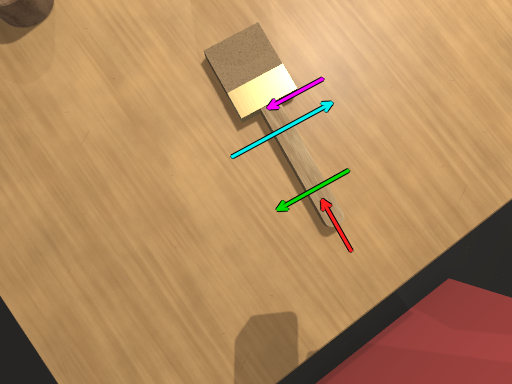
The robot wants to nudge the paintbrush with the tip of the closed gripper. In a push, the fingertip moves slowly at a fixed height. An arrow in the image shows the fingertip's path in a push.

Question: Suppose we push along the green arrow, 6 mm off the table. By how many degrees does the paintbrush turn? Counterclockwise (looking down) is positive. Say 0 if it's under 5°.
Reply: -25
